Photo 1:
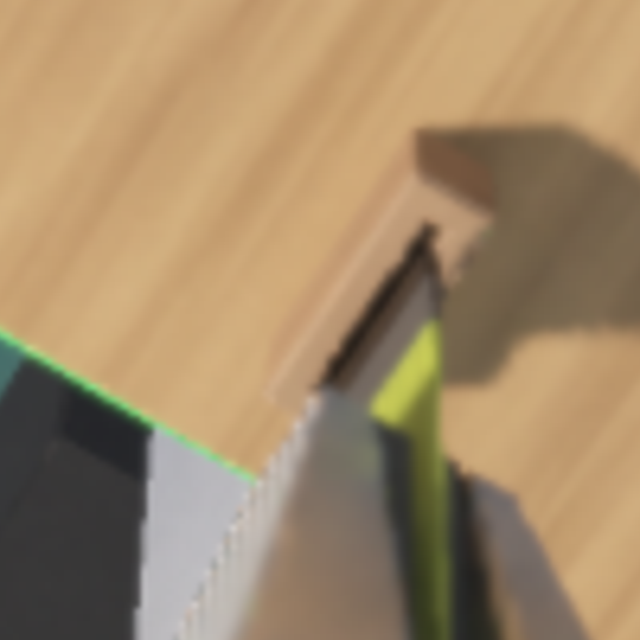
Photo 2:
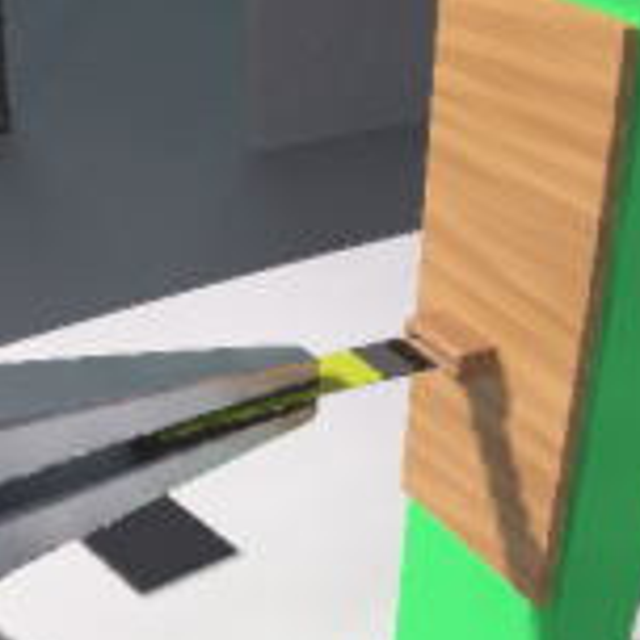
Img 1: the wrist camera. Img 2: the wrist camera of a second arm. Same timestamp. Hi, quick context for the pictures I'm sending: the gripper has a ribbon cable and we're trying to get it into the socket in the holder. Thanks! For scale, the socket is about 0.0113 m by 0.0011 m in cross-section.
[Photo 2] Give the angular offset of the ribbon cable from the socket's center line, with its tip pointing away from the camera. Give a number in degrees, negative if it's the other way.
0

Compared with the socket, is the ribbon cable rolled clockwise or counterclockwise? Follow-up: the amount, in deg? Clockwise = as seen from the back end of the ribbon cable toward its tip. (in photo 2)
0°

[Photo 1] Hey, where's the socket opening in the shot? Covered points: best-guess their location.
(378,311)

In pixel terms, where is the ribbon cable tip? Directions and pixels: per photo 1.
(378,328)

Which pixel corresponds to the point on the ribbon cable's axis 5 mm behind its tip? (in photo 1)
(377,366)

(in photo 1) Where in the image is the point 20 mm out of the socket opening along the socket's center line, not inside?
(375,473)

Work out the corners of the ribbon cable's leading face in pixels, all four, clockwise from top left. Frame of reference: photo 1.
(429,243), (439,249), (328,411), (318,405)

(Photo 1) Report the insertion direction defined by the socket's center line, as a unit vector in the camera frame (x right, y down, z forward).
[-0.01, -0.25, 0.97]

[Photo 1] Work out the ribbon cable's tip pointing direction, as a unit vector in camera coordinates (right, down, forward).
[-0.01, -0.25, 0.97]

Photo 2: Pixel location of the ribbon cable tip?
(418,352)

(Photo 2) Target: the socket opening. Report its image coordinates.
(430,349)

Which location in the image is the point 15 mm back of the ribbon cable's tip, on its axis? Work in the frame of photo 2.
(338,371)

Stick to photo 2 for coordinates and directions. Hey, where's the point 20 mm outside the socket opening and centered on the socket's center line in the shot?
(323,375)

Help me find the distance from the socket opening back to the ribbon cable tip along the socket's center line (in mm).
2.3 mm

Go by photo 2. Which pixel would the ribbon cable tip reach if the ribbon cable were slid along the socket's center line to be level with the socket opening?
(430,349)

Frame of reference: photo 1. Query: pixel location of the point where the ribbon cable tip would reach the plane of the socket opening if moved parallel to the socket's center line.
(378,311)

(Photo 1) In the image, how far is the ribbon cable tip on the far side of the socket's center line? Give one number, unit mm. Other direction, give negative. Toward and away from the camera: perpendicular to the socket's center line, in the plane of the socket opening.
0.0
